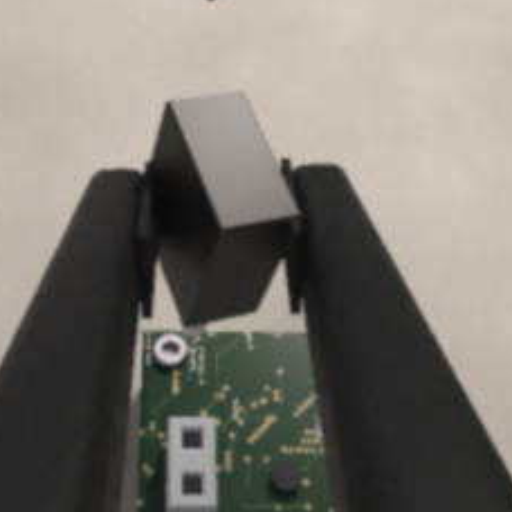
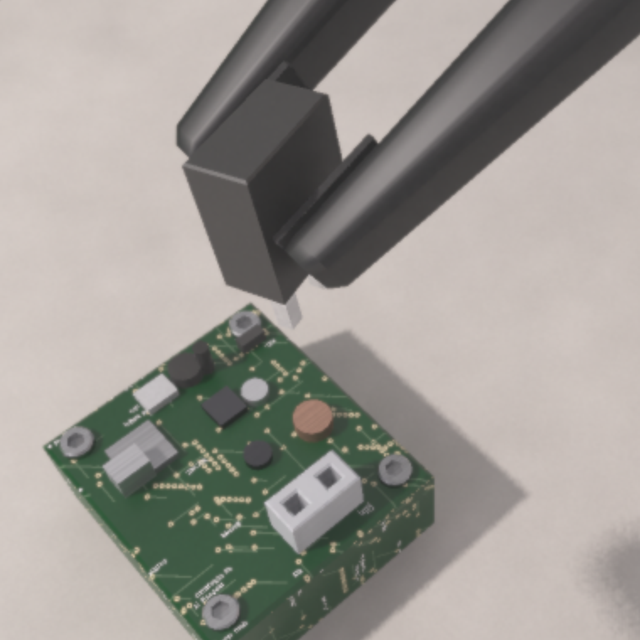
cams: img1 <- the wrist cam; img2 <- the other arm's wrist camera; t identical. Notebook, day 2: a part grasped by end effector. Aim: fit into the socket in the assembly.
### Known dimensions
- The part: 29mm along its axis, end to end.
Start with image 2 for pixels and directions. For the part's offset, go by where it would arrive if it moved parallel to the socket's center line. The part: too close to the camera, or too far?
Too close

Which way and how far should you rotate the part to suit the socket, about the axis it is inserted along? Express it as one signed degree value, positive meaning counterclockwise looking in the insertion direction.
-19°

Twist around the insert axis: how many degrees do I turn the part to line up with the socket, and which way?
19°, clockwise

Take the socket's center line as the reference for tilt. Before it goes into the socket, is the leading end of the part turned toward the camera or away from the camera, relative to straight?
toward

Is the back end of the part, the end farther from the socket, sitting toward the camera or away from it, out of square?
Away from it

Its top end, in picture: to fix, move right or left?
right

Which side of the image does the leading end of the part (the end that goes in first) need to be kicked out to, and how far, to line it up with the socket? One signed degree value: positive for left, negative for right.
4°

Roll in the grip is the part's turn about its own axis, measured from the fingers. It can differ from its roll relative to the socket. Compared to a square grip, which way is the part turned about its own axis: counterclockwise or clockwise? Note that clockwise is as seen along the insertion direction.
counterclockwise

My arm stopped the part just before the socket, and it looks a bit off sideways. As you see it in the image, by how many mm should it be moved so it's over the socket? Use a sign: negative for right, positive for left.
+5 mm

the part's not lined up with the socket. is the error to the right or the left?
to the right
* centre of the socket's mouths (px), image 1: (192, 460)
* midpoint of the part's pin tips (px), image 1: (181, 299)
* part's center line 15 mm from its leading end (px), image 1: (205, 231)
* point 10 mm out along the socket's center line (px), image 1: (194, 436)
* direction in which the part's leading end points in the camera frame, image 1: [-0.22, 0.61, 0.76]
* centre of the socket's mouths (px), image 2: (312, 489)
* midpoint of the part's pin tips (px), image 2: (306, 300)
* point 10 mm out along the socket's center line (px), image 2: (306, 463)
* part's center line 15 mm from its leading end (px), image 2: (282, 218)
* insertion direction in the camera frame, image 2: [0.01, 0.53, 0.85]
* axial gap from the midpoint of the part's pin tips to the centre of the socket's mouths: 5.8 cm
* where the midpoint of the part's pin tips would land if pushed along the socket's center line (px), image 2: (340, 492)
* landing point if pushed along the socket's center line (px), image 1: (168, 479)

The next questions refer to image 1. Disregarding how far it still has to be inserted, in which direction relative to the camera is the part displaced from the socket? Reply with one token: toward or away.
toward

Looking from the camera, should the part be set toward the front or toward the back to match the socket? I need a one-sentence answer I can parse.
It should be set toward the back.
